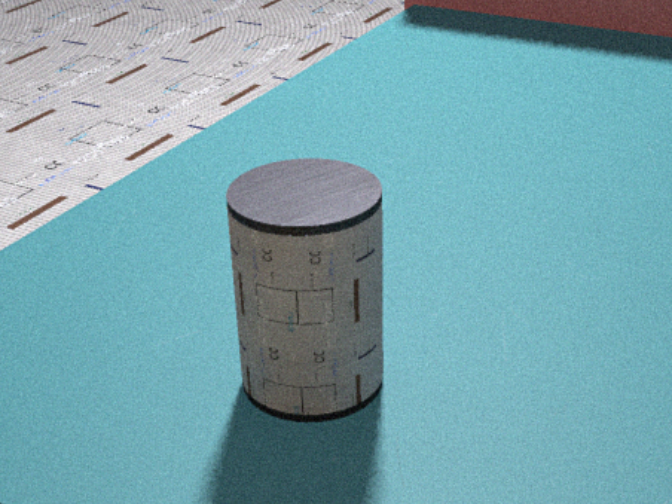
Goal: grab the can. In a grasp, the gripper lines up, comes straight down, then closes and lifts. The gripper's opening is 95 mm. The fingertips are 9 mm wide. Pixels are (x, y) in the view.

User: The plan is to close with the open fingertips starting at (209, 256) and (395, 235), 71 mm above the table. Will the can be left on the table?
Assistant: No.
